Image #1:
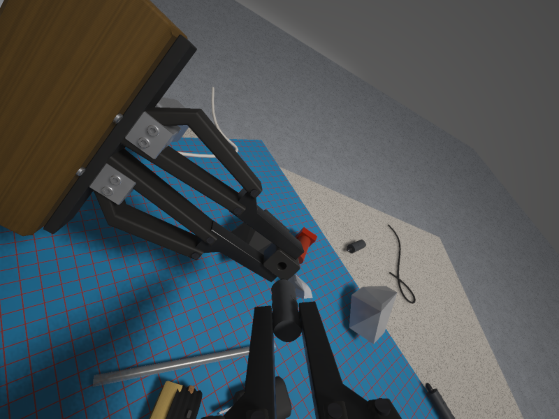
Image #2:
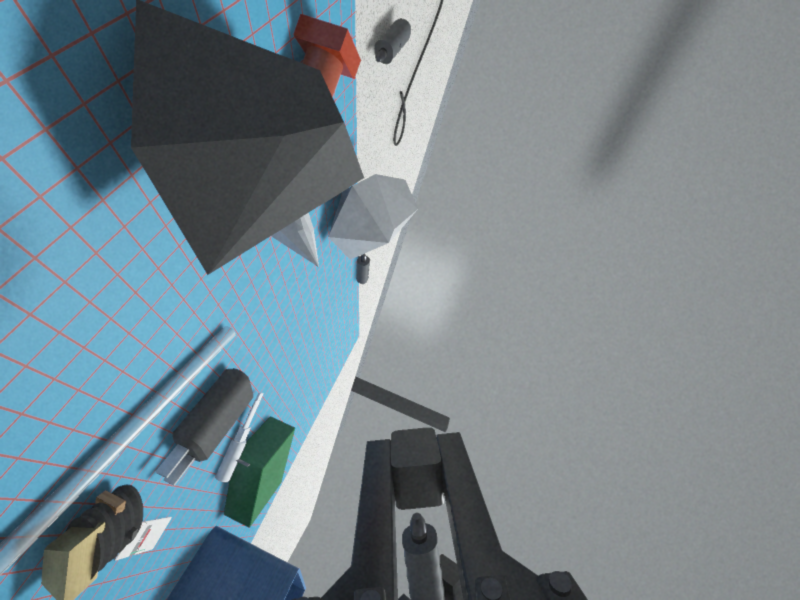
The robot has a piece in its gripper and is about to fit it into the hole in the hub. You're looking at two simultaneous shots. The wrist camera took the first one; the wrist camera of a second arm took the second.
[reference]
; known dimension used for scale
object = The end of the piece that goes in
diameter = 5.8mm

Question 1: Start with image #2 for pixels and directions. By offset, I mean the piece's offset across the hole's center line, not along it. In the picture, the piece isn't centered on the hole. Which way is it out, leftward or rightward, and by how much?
Leftward, 1.6 mm
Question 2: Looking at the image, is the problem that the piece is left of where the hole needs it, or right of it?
It's left of it.
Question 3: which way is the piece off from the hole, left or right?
left
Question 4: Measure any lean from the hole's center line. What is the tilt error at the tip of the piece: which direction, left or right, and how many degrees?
Left, 2°
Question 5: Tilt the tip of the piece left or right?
Right
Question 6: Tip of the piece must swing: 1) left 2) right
2
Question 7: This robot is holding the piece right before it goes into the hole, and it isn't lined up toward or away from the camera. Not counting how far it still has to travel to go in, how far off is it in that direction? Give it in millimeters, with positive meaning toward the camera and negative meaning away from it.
-1.2 mm
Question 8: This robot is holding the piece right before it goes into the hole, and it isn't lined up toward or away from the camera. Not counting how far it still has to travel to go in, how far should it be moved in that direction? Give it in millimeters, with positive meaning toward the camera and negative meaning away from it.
+1.2 mm
